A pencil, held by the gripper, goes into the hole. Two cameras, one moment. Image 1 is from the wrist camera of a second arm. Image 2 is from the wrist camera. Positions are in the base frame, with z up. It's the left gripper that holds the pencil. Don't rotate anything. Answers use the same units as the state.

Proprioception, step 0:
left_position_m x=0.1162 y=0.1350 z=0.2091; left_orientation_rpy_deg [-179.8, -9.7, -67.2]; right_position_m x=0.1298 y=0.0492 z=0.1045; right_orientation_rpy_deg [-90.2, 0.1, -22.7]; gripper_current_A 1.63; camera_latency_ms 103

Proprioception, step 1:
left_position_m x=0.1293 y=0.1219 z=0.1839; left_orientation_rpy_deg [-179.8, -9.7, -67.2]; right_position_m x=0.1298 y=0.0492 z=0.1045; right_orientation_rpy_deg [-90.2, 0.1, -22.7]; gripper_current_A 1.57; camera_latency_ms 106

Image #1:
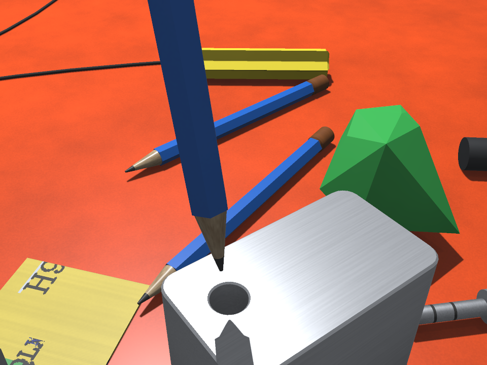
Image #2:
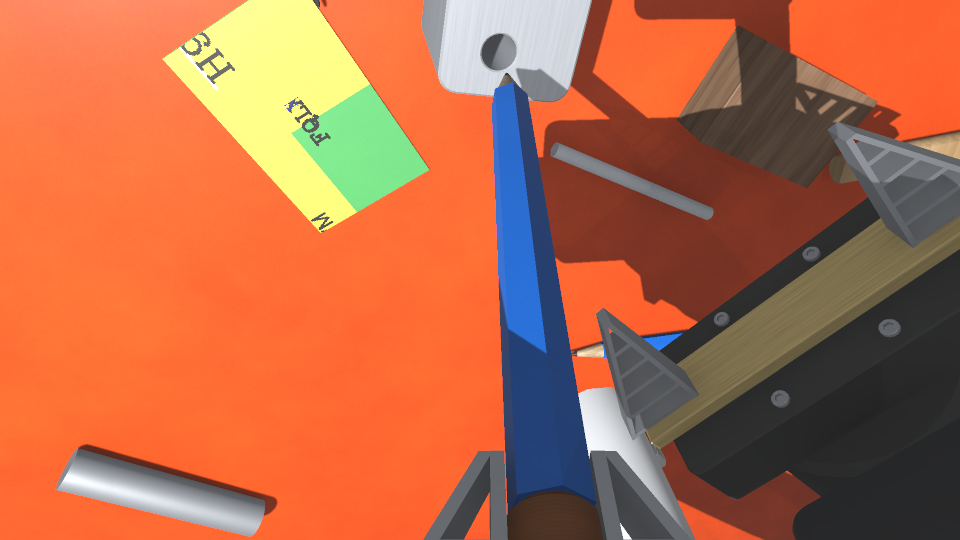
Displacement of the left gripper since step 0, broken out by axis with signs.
x=0.0131 y=-0.0131 z=-0.0252
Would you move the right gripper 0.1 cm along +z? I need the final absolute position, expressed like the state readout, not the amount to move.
x=0.1298 y=0.0492 z=0.1055
